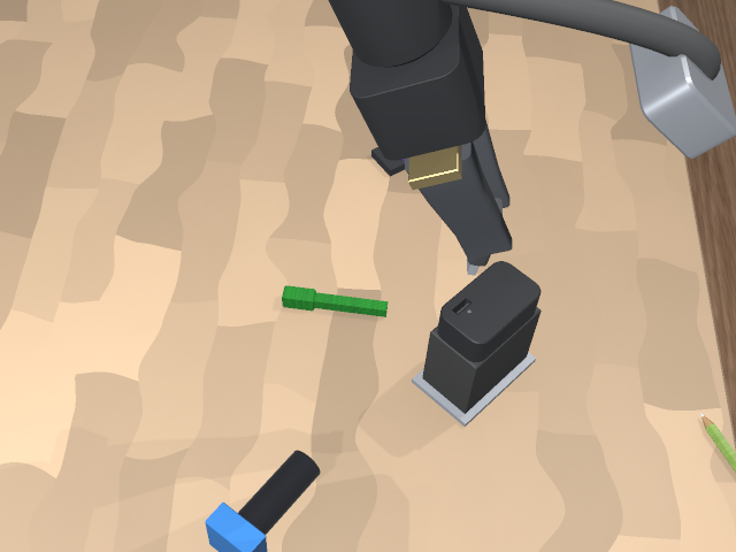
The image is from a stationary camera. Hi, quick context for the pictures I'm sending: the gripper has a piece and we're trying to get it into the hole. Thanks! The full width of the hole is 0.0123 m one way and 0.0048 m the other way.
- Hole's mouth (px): (462, 306)
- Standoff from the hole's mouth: 36.9 mm
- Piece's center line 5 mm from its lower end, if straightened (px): (472, 260)
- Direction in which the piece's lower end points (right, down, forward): [-0.16, 0.58, 0.80]
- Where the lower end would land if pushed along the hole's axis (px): (462, 307)
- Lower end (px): (471, 266)
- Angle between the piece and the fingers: 31 degrees
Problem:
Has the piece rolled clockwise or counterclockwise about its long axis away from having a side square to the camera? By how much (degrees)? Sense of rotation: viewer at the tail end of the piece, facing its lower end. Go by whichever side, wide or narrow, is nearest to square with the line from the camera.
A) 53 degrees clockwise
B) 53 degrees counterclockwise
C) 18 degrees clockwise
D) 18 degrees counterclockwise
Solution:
D
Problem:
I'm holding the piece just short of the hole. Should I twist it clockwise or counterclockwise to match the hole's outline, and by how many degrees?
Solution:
Clockwise, 42 degrees.
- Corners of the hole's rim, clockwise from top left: (451, 310), (466, 297), (472, 302), (458, 315)
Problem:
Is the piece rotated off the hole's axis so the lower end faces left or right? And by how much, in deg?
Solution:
Left, 7 degrees
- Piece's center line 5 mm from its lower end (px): (473, 260)
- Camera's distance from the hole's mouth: 54.3 cm
